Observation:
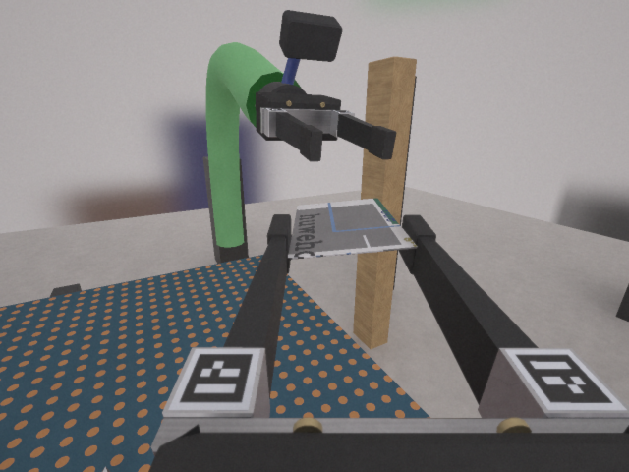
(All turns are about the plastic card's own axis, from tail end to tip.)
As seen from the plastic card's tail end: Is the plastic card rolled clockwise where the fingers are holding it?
No

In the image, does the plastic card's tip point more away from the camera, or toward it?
Away

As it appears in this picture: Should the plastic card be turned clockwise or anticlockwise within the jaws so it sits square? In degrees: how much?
Clockwise, 5.6°

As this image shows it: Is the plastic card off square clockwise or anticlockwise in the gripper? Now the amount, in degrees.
Anticlockwise, 5.6°
